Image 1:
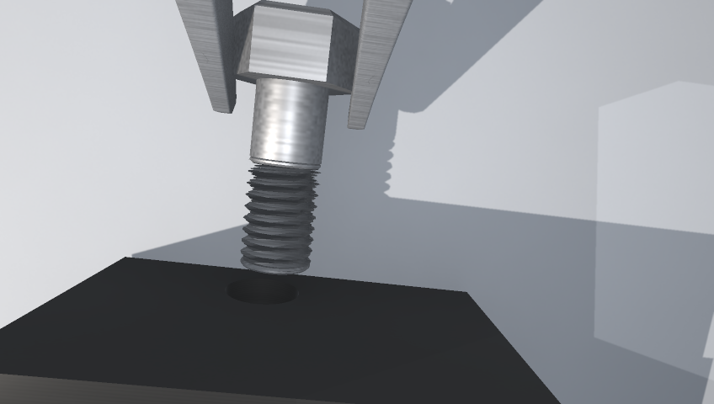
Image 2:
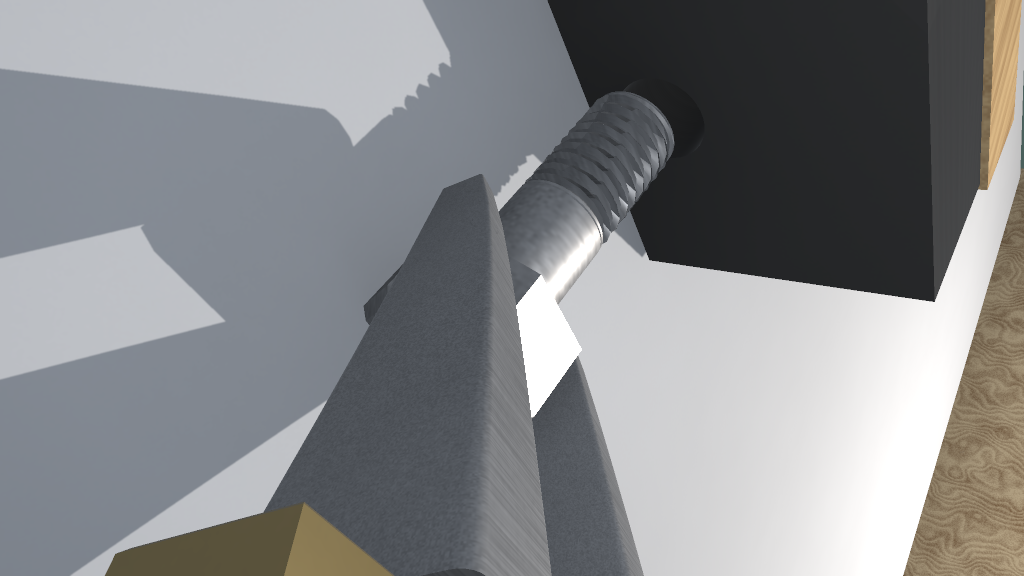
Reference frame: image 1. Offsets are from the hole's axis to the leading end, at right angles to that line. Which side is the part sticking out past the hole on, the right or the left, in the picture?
right

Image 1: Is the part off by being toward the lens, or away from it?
Away from the lens, 1.4 mm.
